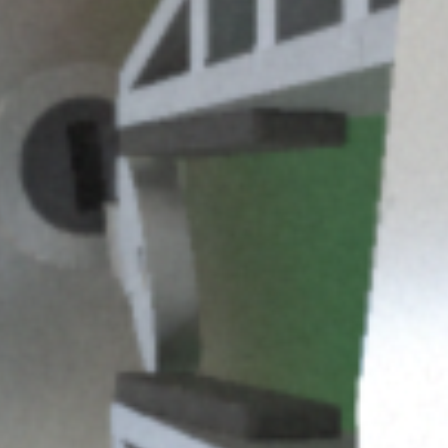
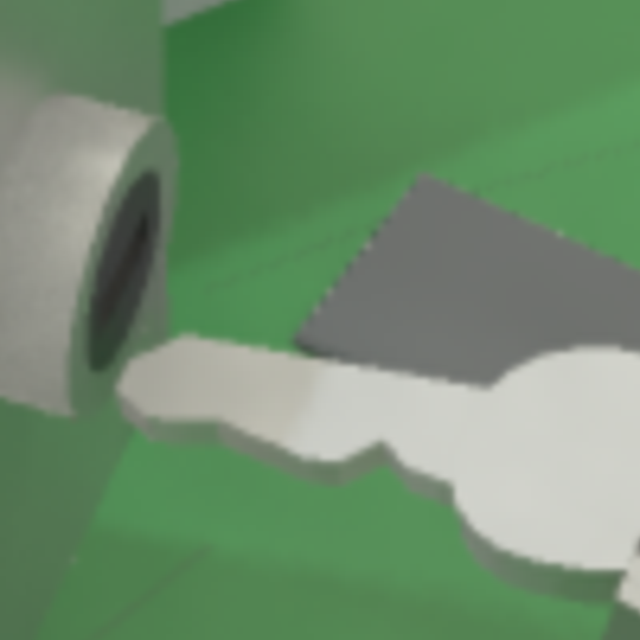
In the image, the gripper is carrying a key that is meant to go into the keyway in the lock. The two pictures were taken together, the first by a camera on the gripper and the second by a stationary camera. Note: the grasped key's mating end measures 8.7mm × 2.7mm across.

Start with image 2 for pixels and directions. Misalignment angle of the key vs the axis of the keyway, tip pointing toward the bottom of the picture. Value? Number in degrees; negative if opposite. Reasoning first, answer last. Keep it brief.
Tip at (125, 387)
30 mm back along its center line: (543, 464)
If it were straight, that would be at (543, 506)
The difference has a component of 40.6 px toward the top of the picture
At about 15.02 px/mm, that's 40.6 / 15.02 = 2.7 mm
Its tail end leans asin(2.7 / 30) = 5° that way, so its tip points toward the bottom of the picture
=> 5

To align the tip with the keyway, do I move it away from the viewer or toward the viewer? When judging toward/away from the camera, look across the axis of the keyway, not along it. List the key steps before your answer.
Image 2: tip at (125, 387), keyway at (123, 271)
Image 1: tip at (121, 243), keyway at (87, 166)
Let g be the gap along the axis, d the offset away from image 2's camera, and s the offset downward in image 2
s ≈ 7.7 mm
In image 2 it looks 2.3 mm out along the axis: 0.97 g + 0.24 d = 2.3
In image 1 it looks 2.9 mm out along the axis: 0.21 g + 0.74 d + 0.64 s = 2.9
Solving: g = 3.3 mm, d = -3.7 mm
=> away

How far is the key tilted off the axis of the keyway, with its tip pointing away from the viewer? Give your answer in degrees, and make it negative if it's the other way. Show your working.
If it were straight, the key would be seen about 76° from end-on
It's seen about 70° from end-on
Its tail end leans 76 - 70 = 6° toward the viewer, so its tip points away from the viewer
=> 6

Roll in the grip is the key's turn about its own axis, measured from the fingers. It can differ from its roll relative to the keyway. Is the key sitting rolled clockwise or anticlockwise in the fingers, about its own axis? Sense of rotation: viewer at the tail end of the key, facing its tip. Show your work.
Across its tip, its midline runs from (118, 401) to (132, 373)
Square in the fingers, that would run from (118, 399) to (132, 375)
So it's rolled about 9° anticlockwise
=> anticlockwise

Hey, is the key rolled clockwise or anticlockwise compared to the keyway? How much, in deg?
0°
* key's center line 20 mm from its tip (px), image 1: (140, 253)
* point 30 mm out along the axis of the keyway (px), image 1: (159, 160)
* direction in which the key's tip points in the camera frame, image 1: [-0.04, -0.06, 1.00]
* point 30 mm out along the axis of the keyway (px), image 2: (536, 385)
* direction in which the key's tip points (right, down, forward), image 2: [-0.91, -0.19, 0.36]
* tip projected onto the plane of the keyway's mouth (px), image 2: (81, 375)
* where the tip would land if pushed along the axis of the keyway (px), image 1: (113, 242)

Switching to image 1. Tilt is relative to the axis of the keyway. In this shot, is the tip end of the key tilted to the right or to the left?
It's tilted to the right.
